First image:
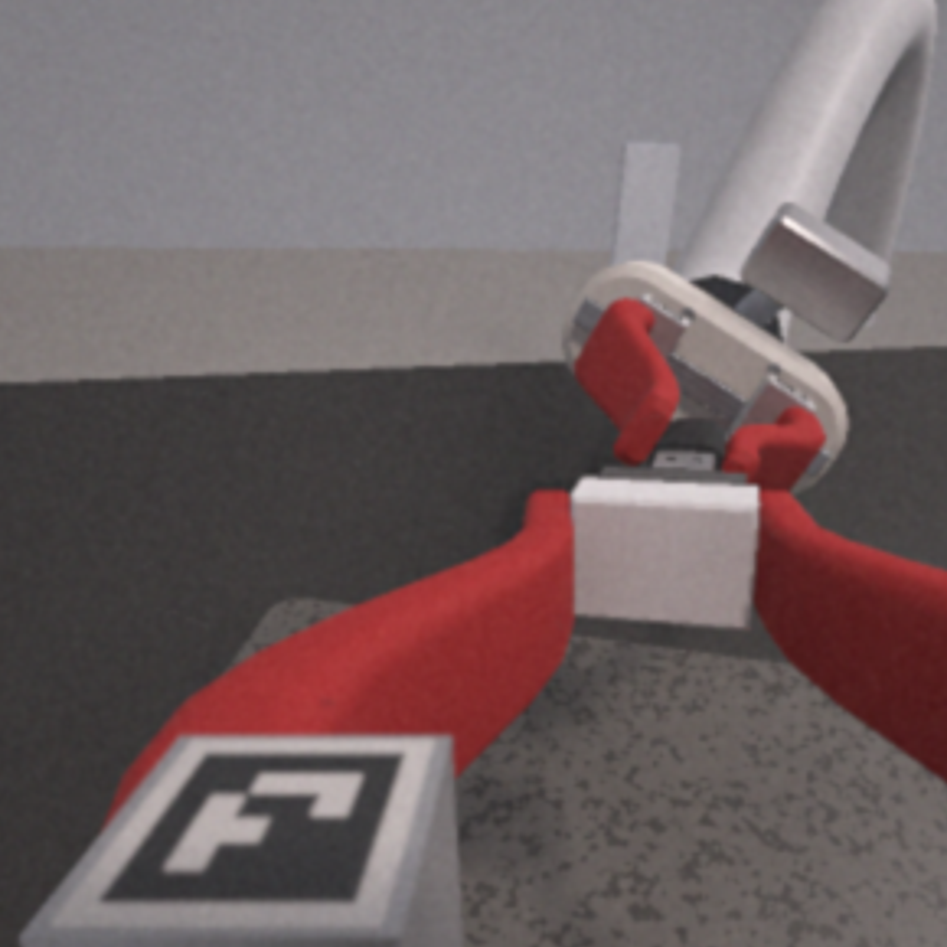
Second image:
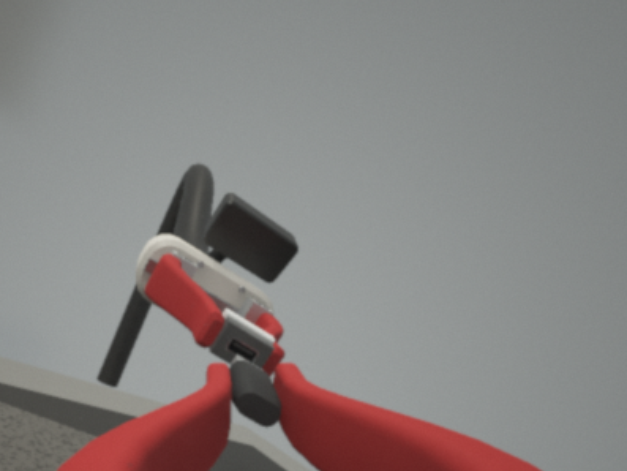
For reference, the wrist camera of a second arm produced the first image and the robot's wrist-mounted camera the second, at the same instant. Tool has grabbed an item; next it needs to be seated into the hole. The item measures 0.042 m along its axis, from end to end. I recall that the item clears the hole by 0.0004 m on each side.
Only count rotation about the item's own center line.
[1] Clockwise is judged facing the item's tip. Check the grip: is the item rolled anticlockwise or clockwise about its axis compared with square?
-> Anticlockwise
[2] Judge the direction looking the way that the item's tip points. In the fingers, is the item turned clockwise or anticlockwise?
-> Clockwise
